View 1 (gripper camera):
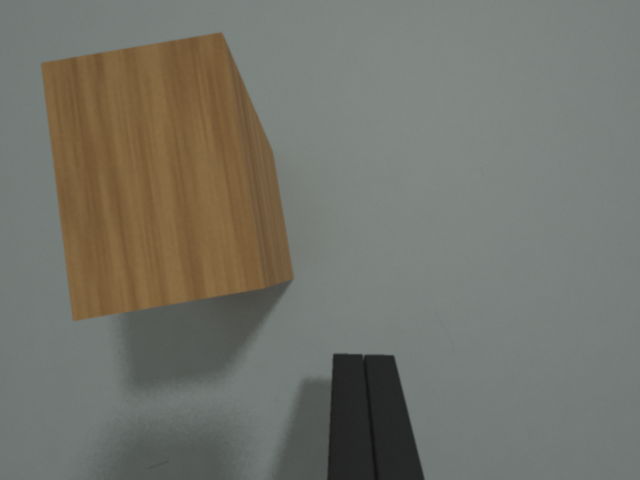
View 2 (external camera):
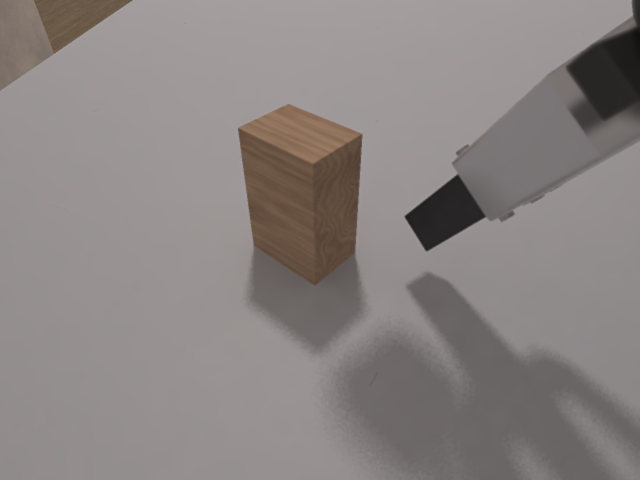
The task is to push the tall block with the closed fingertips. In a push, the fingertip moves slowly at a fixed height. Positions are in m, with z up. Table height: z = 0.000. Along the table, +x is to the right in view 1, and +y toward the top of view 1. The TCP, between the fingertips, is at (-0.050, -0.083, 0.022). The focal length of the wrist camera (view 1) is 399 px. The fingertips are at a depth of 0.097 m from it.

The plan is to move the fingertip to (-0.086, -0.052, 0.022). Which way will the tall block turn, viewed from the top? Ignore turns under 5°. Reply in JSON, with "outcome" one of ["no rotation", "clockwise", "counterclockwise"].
{"outcome": "clockwise"}

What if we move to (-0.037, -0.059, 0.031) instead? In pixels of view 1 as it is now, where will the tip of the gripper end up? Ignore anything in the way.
(423, 281)
